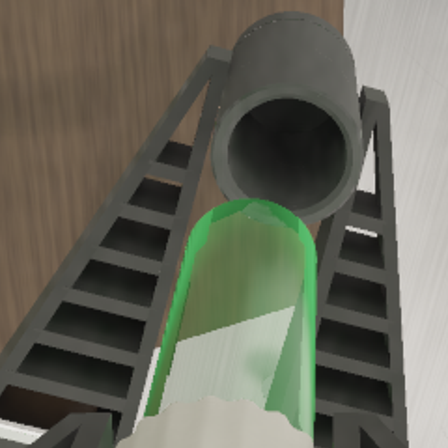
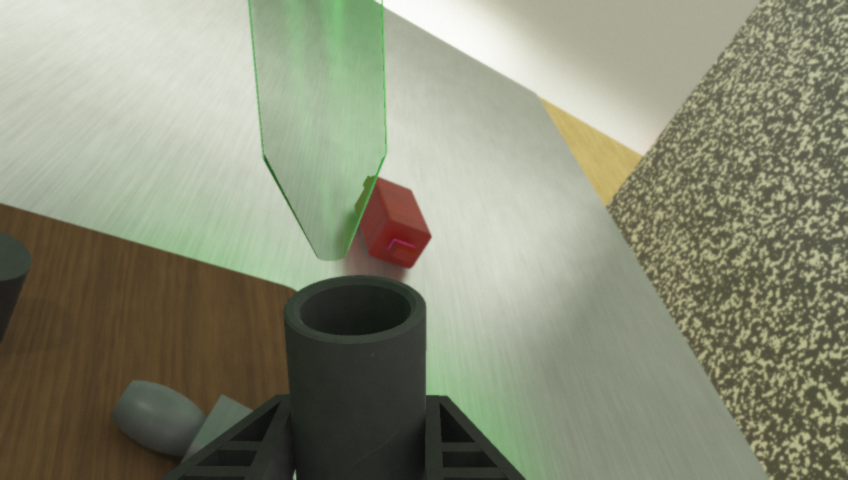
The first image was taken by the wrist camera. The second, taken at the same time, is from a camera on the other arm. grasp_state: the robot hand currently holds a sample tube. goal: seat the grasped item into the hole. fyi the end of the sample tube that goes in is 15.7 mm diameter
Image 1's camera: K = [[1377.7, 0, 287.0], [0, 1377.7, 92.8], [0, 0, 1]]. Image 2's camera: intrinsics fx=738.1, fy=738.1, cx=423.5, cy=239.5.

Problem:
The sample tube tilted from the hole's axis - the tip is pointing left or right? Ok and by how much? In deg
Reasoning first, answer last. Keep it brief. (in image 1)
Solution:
Tip at [256, 216]
50 mm back along its center line: [230, 413]
If it were straight, that would be at [235, 419]
The difference has a component of 5.3 px left
At about 10.69 px/mm, that's 5.3 / 10.69 = 0.5 mm
Its back end leans asin(0.5 / 50) = 1° that way, so its tip points right
Final answer: Right, 1°
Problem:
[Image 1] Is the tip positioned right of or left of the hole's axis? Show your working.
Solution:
Tip at [256, 216], hole at [286, 157]
Gap along the axis ≈ 10.2 mm
Pushed straight in, it lands at [259, 187]
Its miss has a component of 24.8 px left
Scale that way ≈ 7.42 px/mm
Offset = 24.8 / 7.42 = 3.3 mm
Final answer: Left
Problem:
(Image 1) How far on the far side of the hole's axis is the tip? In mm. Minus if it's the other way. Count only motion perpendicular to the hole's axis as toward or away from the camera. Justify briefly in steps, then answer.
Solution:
Image 1: tip at [256, 216], hole at [286, 157]
Image 2: tip at [331, 255], hole at [355, 304]
Let g be the gap along the axis, d the offset away from image 1's camera, and s the offset to the right in image 1
s ≈ -3.3 mm
In image 1 it looks 7.8 mm out along the axis: 0.34 g + 0.94 d + 0.02 s = 7.8
In image 2 it looks 6.7 mm out along the axis: 0.88 g - 0.46 d + 0.04 s = 6.7
Solving: g = 10.2 mm, d = 4.7 mm
Final answer: 4.7
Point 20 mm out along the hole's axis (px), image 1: [283, 213]
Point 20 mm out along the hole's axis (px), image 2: [350, 172]
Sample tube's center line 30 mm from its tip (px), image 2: [317, 22]
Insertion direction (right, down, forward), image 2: [-0.01, 0.92, 0.39]
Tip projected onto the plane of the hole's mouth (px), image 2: [334, 322]
